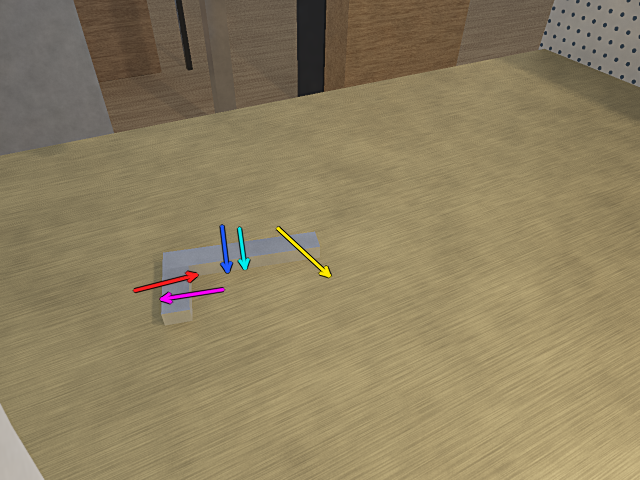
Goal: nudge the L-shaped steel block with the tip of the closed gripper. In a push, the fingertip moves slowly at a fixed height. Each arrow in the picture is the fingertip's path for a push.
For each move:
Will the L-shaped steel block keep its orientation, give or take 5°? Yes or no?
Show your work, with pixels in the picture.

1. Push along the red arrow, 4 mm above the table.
Center of mass: (226, 264)
Path: (134, 290) to (196, 275)
Looking along the push, its line passes 1 mm right of the center of mass.
That leaves almost no lever to turn it.
Answer: Yes
